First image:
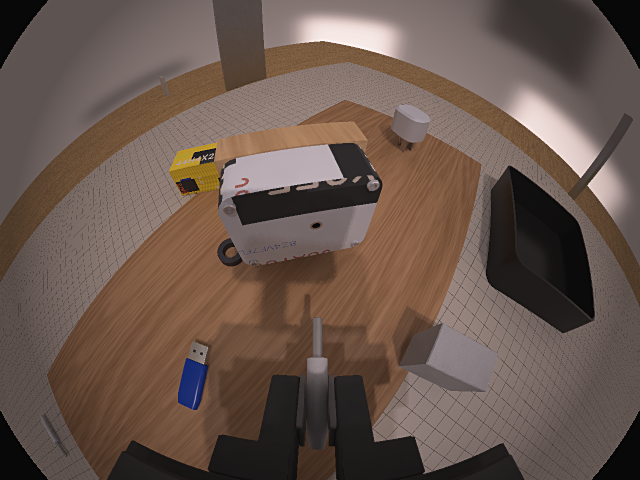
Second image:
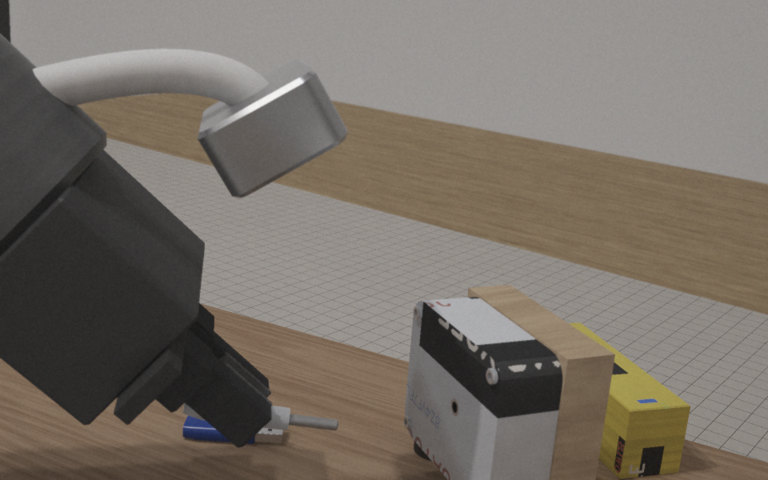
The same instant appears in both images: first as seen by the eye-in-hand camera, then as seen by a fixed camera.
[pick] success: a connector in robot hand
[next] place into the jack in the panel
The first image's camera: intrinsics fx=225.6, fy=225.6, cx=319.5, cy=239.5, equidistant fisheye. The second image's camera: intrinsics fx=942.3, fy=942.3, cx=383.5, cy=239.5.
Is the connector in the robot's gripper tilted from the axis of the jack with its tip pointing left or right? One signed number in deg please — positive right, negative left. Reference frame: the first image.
12.8
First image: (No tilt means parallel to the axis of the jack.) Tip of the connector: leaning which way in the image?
Right
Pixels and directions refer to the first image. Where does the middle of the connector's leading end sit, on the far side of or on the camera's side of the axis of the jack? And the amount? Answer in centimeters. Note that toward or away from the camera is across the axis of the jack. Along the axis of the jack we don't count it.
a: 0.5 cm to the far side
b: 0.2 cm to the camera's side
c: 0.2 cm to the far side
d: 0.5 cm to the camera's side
a
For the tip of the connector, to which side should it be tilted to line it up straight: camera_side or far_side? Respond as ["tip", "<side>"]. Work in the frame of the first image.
["tip", "camera_side"]
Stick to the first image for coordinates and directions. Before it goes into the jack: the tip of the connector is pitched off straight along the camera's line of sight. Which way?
Away from the lens
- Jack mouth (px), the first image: (316, 225)
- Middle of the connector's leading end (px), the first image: (317, 317)
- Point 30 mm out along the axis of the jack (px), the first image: (332, 282)
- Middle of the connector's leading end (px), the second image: (337, 425)
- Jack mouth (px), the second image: (454, 407)
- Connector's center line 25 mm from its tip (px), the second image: (268, 416)
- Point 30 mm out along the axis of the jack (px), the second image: (379, 416)
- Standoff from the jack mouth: 4.2 cm
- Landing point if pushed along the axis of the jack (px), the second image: (442, 412)
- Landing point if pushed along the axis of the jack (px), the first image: (298, 236)
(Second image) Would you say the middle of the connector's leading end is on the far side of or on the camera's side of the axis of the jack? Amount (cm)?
1.1 cm to the far side
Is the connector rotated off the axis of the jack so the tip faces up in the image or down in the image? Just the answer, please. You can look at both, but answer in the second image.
Down
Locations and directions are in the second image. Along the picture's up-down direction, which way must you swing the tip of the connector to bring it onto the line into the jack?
Upward
